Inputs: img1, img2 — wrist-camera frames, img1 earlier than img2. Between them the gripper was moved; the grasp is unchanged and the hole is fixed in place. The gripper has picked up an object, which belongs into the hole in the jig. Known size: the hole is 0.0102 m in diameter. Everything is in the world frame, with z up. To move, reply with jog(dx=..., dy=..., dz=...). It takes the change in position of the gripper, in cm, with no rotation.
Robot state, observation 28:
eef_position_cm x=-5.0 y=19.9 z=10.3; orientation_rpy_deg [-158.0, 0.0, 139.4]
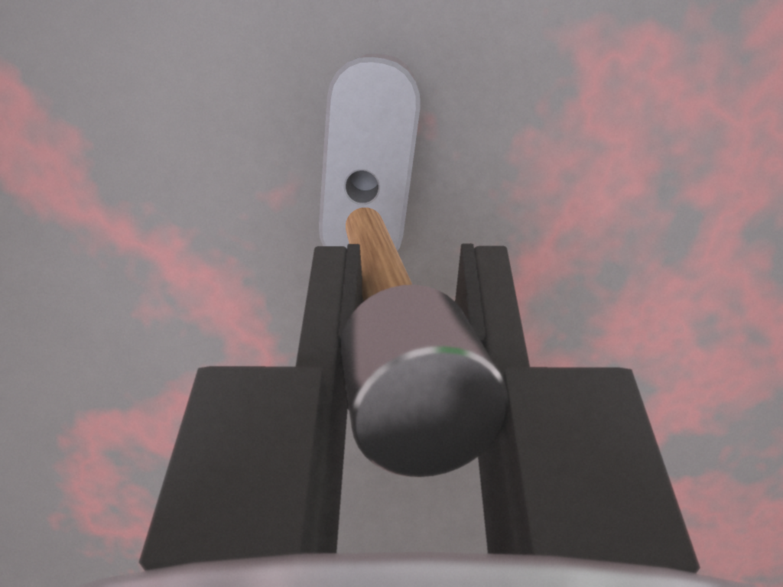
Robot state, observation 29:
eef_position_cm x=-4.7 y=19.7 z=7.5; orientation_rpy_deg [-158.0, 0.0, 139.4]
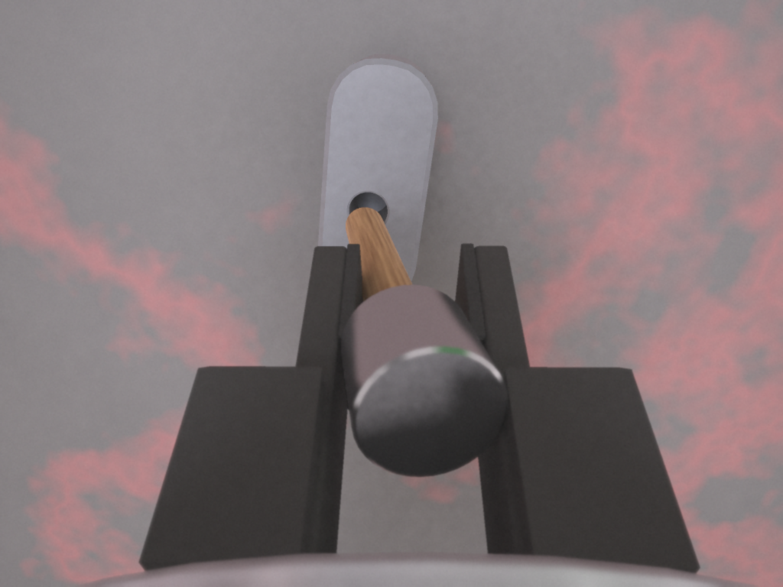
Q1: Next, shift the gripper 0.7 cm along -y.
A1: jog(dx=0.0, dy=-0.7, dz=0.0)
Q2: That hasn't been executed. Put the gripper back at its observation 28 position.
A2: jog(dx=-0.3, dy=0.2, dz=2.8)
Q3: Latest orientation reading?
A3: [-158.0, 0.0, 139.4]
